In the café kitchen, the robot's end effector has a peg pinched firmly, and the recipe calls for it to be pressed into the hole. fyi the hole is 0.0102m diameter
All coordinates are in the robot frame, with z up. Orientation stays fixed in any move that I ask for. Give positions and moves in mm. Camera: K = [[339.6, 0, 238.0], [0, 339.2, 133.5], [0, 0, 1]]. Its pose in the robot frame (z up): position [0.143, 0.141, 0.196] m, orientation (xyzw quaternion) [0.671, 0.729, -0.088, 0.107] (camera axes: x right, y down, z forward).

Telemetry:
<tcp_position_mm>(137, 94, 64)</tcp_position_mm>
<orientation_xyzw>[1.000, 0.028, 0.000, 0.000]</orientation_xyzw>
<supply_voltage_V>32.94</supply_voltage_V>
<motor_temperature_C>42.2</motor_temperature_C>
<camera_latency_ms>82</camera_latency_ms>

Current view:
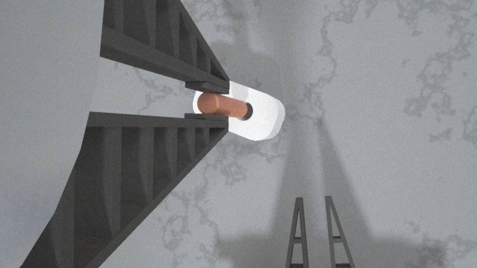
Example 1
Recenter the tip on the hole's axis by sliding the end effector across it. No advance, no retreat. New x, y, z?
(137, 94, 64)
